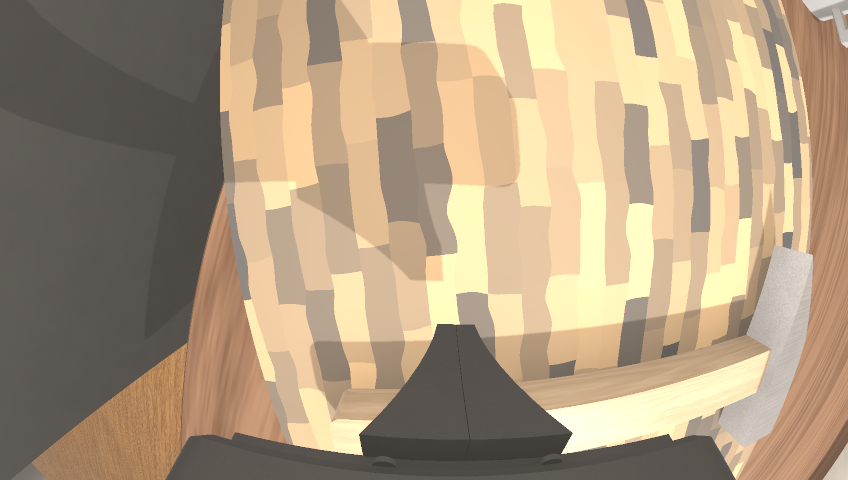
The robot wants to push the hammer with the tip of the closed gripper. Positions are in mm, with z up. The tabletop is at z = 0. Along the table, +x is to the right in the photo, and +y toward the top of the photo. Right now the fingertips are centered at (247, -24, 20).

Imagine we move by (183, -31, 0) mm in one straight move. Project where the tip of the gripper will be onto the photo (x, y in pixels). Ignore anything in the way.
(769, 354)

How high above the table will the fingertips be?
20 mm

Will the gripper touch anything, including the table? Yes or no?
Yes

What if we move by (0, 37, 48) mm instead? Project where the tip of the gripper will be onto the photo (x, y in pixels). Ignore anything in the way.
(476, 265)
